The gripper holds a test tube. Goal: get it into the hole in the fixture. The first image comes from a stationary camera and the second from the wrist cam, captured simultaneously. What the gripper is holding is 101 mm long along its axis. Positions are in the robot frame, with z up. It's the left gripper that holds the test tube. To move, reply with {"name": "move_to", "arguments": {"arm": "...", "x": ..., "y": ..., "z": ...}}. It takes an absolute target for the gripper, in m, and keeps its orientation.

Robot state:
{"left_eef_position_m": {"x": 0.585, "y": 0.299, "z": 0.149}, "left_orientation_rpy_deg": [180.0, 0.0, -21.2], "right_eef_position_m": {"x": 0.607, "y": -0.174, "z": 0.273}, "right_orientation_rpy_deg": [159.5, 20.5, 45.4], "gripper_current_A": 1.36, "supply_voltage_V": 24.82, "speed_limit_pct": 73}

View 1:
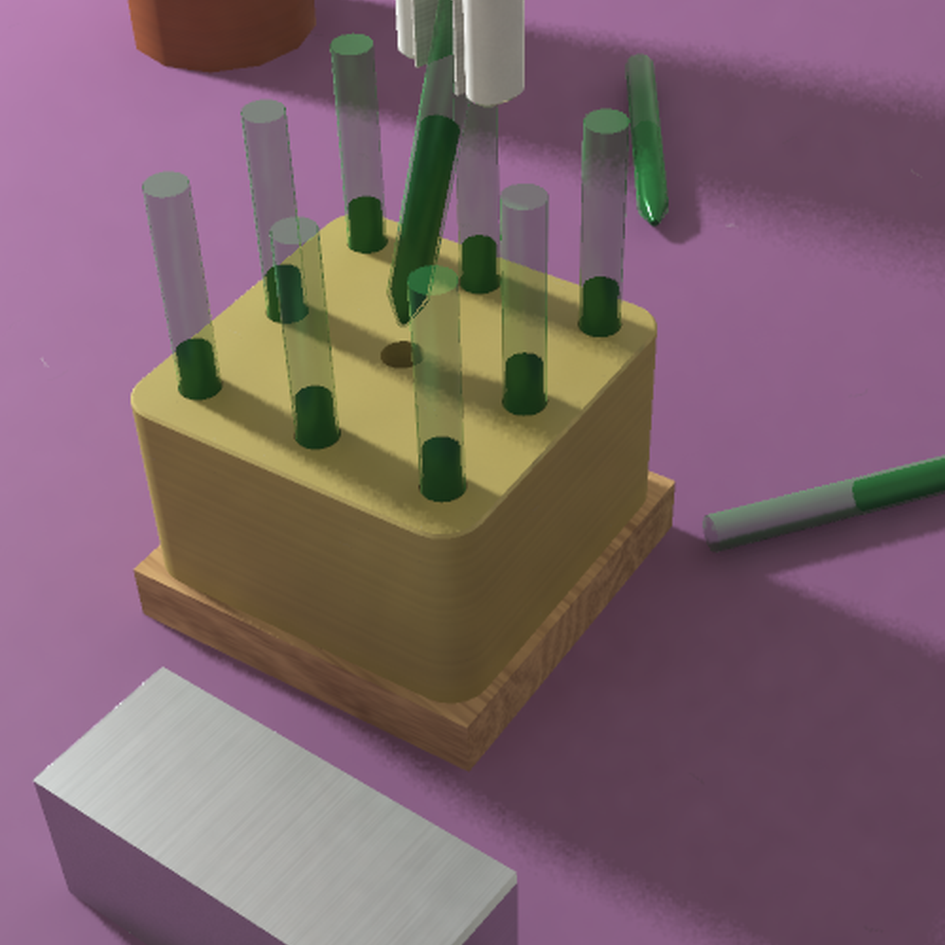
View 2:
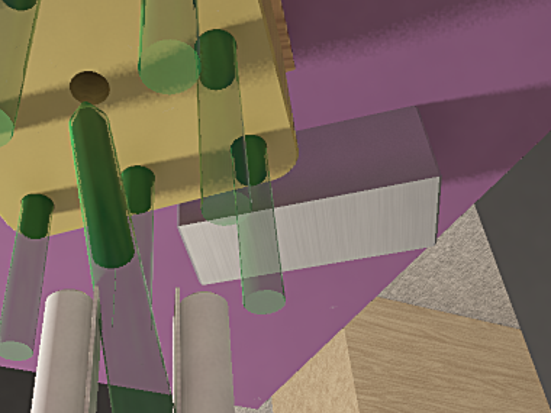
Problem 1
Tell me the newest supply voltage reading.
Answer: 24.82 V
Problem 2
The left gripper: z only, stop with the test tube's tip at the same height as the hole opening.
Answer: {"name": "move_to", "arguments": {"arm": "left", "x": 0.585, "y": 0.299, "z": 0.141}}
